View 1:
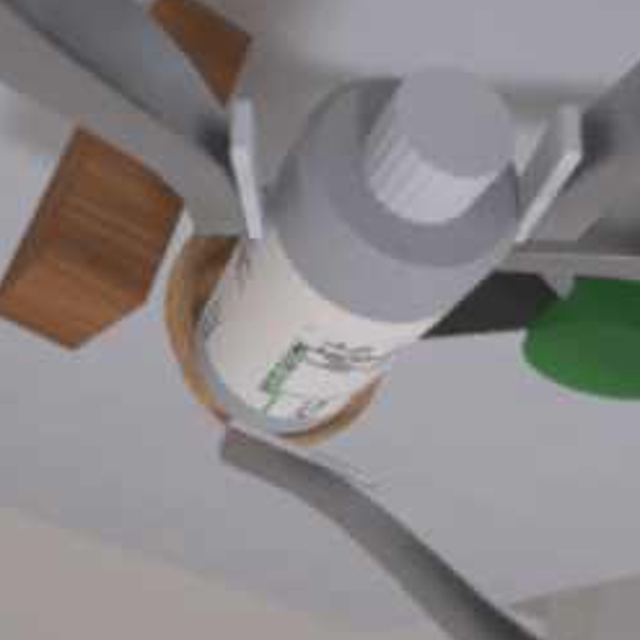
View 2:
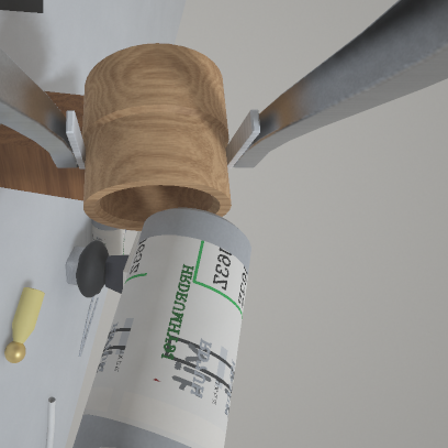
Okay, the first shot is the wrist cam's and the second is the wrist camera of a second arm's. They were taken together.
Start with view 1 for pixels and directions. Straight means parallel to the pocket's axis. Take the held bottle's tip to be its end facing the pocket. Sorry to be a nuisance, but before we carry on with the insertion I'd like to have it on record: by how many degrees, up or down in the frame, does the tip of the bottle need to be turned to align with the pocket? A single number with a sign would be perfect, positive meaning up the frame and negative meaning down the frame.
+10°
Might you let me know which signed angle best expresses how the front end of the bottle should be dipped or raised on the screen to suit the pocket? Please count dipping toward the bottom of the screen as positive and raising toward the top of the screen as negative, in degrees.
-10°
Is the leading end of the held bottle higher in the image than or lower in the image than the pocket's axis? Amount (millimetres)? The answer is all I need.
Lower, 13 mm
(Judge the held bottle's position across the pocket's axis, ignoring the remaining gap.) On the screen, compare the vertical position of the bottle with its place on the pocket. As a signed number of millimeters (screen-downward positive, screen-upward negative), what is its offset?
+13 mm
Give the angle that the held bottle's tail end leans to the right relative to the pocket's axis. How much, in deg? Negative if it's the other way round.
18
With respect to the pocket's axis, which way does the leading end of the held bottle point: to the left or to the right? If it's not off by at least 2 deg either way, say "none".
Left
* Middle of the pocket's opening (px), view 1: (278,302)
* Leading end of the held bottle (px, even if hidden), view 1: (275,353)
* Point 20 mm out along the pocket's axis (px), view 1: (274,278)
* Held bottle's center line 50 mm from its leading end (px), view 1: (363,240)
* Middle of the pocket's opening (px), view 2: (156,209)
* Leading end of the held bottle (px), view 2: (196,235)
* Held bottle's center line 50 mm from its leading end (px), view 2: (156,408)
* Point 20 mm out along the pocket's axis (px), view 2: (157,270)
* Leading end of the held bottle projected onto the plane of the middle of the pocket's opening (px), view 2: (194,204)
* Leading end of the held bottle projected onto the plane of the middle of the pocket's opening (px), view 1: (277,363)
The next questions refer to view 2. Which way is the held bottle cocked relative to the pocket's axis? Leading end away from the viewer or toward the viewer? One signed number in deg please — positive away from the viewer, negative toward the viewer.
15
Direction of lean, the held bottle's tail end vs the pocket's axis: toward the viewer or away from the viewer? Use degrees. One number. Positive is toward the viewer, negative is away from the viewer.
15
